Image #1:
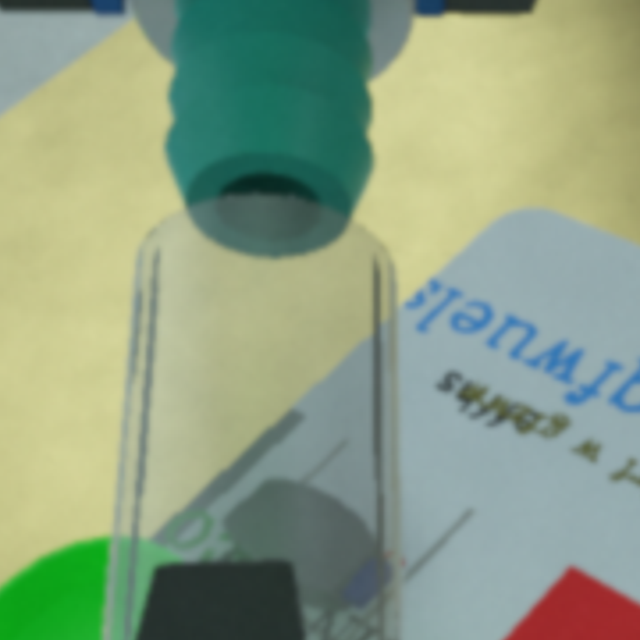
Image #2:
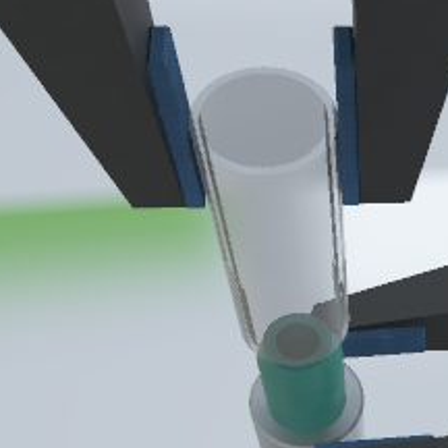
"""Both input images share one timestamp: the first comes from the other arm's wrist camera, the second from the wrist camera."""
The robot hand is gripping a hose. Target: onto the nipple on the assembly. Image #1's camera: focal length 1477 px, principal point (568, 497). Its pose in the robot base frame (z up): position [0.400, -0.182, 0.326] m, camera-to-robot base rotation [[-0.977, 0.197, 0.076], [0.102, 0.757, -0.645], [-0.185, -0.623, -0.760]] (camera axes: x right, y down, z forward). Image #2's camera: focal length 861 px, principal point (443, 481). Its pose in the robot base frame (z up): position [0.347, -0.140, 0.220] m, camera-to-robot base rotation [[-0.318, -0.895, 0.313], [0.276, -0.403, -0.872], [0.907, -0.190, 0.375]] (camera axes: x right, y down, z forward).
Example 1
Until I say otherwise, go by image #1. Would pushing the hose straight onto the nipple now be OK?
Yes. It's lined up and straight, so guide it straight on.
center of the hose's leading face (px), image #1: (268, 275)
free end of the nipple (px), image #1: (269, 208)
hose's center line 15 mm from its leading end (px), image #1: (262, 452)
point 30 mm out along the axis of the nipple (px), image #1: (261, 566)
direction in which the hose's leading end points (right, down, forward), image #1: [-0.07, -0.88, 0.47]
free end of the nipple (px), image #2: (297, 341)
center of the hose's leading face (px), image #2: (294, 321)
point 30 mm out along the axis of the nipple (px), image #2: (279, 228)
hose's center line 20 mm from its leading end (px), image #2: (282, 243)
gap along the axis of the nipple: 6 mm
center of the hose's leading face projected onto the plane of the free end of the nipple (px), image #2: (298, 341)
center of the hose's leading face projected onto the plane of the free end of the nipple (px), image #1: (270, 207)
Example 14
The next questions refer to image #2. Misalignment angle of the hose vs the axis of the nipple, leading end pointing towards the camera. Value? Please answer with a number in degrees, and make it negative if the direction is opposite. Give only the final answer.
0
